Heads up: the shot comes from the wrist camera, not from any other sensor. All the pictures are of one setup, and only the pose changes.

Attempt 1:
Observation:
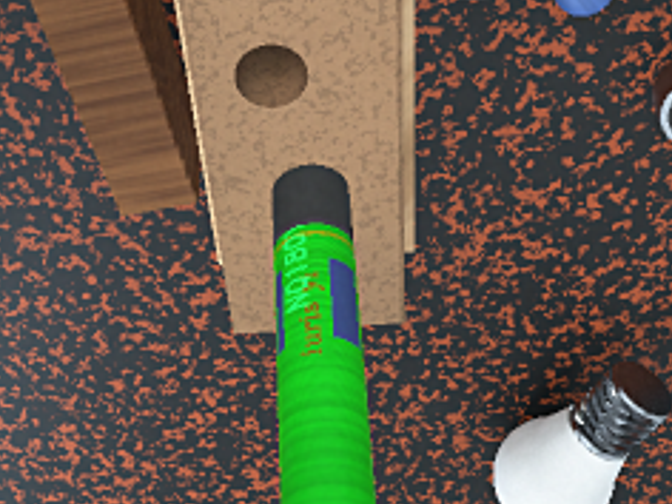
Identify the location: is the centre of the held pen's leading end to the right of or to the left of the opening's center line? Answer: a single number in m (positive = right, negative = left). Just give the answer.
0.005
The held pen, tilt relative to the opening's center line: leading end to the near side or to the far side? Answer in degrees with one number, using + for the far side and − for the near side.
-5
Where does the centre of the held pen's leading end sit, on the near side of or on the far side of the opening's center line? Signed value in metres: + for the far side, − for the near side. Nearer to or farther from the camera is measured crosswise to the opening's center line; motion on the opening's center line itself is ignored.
0.002
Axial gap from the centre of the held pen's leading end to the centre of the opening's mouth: 0.024 m

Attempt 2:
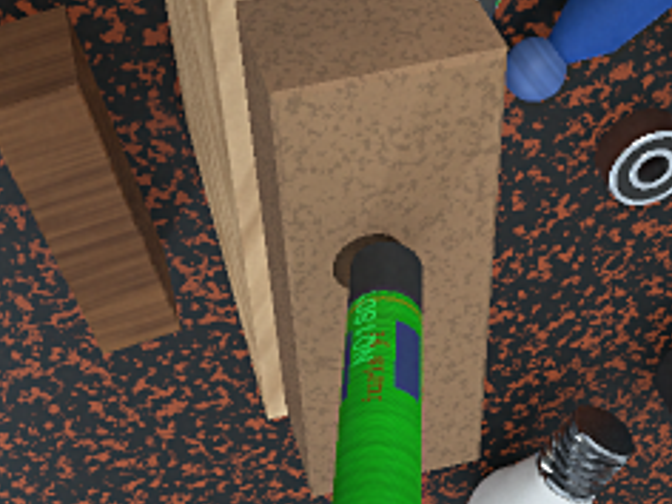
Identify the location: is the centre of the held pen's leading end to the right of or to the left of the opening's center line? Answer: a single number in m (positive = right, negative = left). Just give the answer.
0.002
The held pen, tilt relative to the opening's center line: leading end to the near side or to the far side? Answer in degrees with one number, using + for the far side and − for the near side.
9
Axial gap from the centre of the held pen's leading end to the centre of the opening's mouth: 0.002 m

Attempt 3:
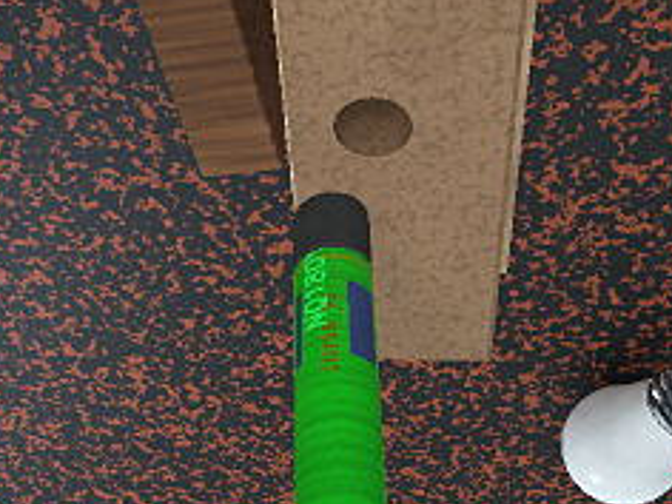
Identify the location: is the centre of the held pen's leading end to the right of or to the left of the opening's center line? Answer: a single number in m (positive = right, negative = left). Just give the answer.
-0.005
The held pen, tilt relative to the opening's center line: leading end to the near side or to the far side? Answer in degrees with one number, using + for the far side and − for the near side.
5
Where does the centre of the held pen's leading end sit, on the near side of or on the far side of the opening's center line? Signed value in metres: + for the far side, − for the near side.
0.008
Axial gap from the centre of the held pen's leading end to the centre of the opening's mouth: 0.010 m

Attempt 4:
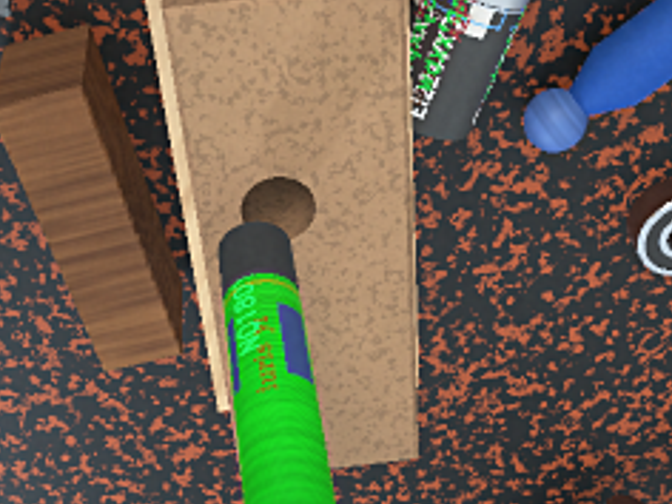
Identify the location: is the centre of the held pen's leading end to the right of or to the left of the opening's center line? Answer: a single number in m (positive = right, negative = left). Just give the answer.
-0.004
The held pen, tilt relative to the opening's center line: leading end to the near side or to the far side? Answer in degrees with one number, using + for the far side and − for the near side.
-7
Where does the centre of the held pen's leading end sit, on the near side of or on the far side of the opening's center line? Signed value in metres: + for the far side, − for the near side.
0.002
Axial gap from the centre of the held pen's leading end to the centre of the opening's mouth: 0.006 m

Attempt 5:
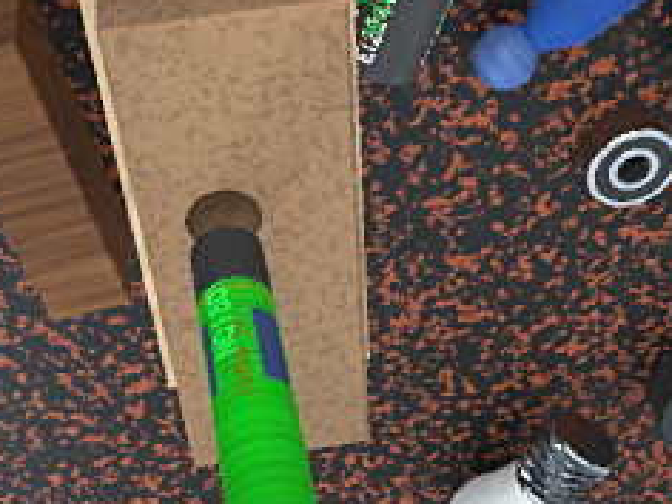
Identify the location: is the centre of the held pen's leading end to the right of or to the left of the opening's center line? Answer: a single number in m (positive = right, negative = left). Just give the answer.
0.000
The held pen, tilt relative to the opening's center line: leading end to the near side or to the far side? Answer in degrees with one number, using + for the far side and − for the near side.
0
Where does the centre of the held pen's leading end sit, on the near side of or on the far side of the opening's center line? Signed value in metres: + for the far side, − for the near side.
0.003
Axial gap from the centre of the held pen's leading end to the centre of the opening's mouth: 0.003 m

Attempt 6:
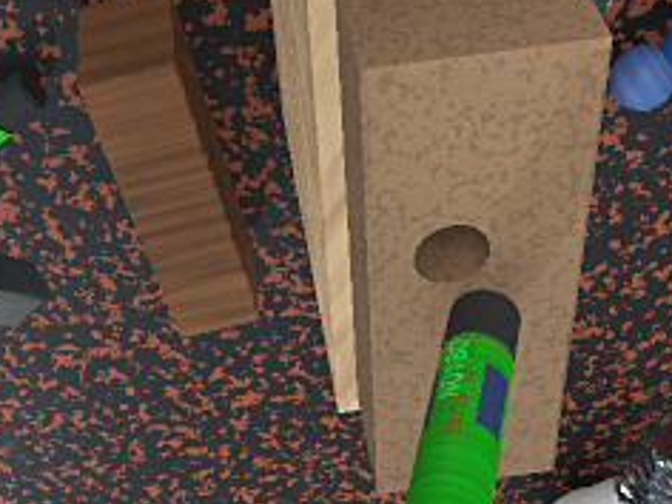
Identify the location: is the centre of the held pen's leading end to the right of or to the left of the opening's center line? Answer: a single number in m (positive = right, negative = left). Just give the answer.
0.002
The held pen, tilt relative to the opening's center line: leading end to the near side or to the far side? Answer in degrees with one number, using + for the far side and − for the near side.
14
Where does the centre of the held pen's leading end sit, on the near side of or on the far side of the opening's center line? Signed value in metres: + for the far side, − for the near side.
0.012
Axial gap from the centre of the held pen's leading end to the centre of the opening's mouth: 0.002 m

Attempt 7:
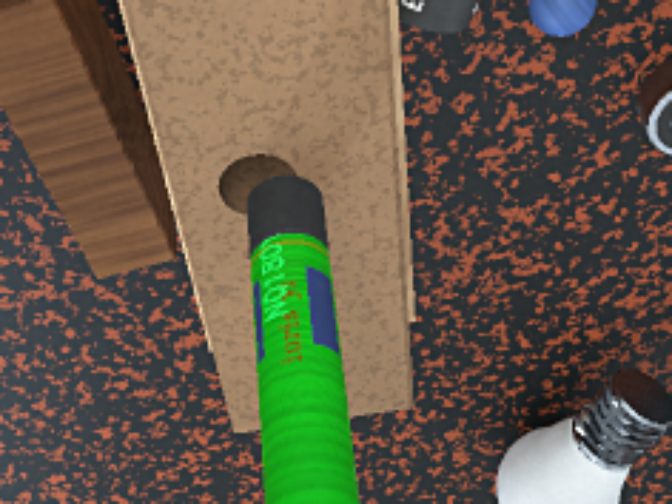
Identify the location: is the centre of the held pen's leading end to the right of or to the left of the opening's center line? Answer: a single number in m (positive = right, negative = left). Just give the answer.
0.003
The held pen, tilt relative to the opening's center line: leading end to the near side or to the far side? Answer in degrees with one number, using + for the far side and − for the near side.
-3
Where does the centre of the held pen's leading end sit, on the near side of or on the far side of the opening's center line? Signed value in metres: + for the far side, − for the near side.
0.001
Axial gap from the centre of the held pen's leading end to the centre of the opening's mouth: 0.002 m

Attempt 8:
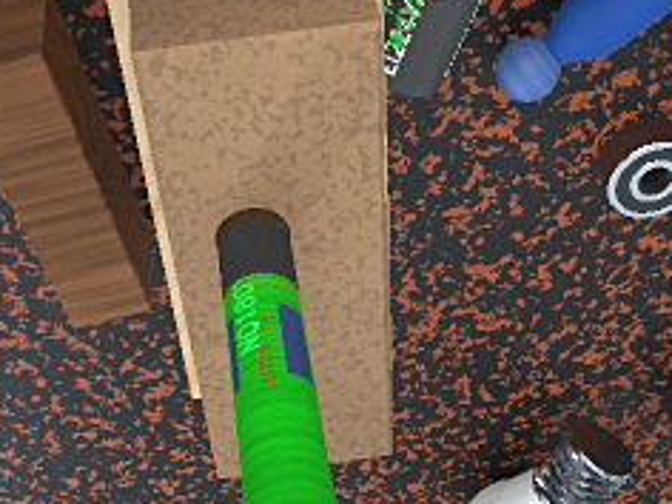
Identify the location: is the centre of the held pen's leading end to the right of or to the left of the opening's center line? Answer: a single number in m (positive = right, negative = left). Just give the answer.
0.000
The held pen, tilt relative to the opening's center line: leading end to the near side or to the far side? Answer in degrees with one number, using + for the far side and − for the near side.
0
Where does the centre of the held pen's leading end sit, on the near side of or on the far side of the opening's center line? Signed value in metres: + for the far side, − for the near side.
0.000
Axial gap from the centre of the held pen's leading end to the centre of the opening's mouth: 0.002 m
